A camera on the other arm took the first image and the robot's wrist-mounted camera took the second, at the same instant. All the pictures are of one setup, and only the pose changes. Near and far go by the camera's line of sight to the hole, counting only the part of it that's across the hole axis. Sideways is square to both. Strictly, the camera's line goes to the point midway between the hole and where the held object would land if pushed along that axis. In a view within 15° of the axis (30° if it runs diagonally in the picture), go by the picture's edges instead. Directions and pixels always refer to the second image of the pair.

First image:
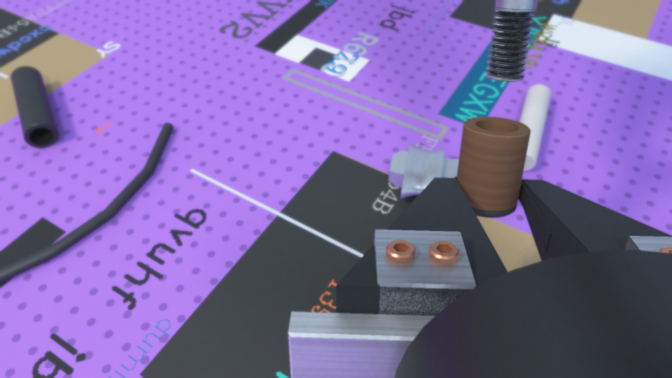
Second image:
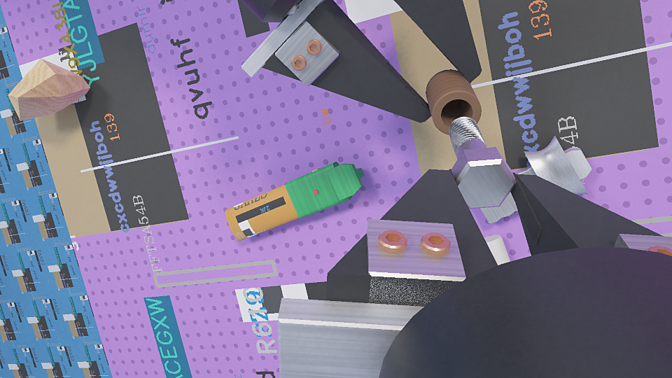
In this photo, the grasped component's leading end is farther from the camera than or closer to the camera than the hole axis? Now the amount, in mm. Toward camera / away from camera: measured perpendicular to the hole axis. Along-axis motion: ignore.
0.0 mm
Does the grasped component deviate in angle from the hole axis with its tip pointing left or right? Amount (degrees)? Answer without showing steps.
0 degrees
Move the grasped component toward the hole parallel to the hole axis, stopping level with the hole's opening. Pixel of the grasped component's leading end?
[456, 113]
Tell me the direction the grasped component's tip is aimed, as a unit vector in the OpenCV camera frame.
[0.05, -0.52, 0.85]

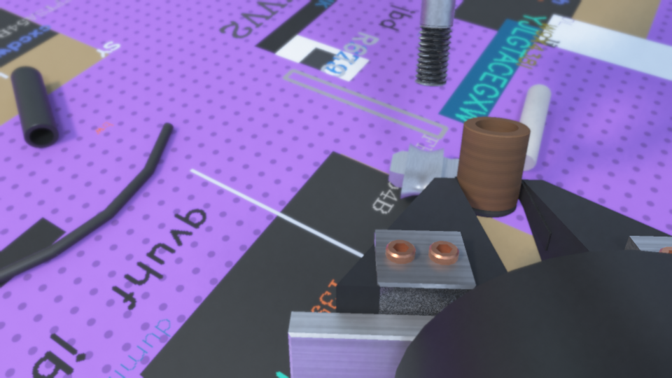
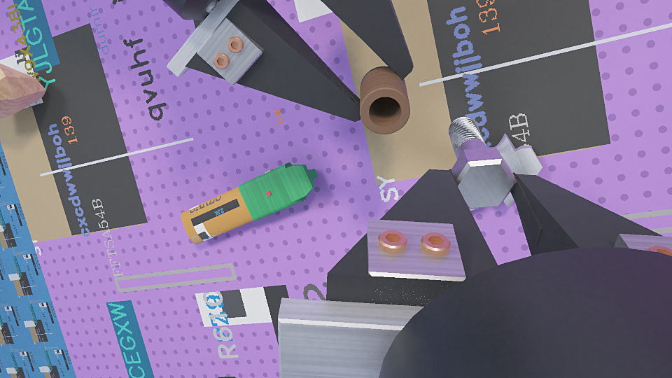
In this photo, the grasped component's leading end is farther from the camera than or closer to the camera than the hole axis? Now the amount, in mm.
10.7 mm farther
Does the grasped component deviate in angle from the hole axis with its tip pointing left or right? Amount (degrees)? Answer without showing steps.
0 degrees
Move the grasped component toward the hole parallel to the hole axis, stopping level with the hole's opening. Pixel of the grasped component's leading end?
[459, 121]
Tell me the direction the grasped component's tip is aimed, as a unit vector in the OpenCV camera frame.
[0.05, -0.52, 0.85]

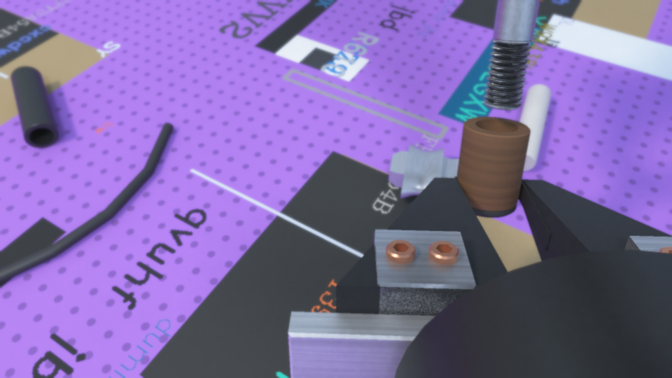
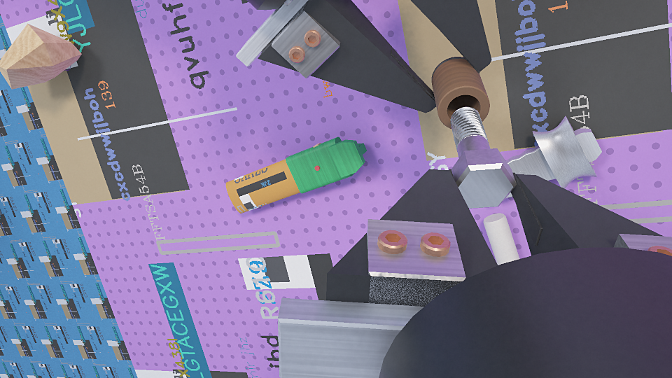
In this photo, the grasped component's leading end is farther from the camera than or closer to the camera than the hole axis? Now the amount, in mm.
0.2 mm farther
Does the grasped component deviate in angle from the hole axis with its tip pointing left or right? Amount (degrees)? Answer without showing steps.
0 degrees
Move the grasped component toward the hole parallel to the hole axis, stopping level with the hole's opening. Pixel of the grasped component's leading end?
[462, 110]
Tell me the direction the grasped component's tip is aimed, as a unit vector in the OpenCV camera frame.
[0.05, -0.62, 0.78]

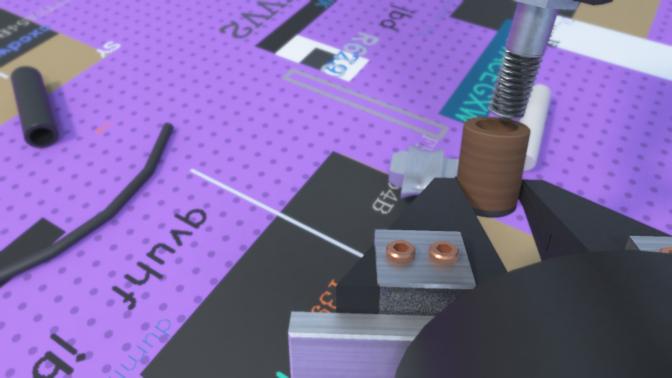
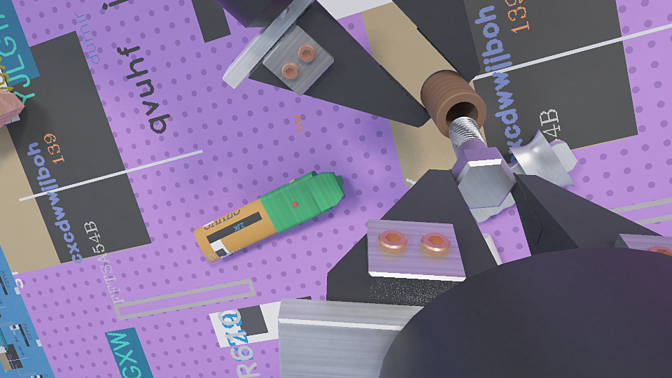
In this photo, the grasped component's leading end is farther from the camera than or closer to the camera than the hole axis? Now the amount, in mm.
2.2 mm farther
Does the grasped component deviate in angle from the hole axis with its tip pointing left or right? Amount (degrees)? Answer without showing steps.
6 degrees right
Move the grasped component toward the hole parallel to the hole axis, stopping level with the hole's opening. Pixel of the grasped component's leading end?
[459, 125]
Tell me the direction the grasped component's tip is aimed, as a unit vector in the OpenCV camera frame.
[0.05, -0.52, 0.85]

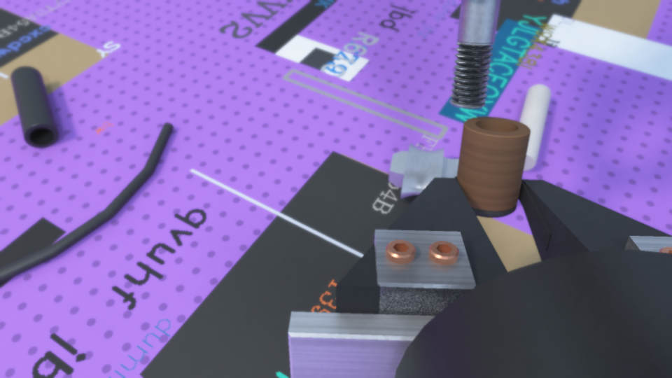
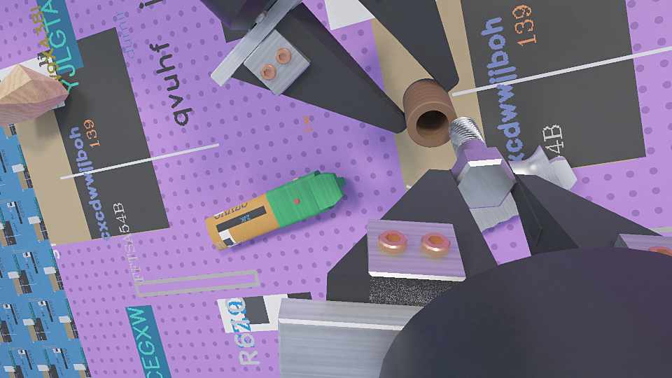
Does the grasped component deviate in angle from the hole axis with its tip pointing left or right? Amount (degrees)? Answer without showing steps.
0 degrees
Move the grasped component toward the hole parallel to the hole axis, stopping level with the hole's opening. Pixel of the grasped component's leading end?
[460, 124]
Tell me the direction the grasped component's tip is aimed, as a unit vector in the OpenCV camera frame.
[0.05, -0.52, 0.85]
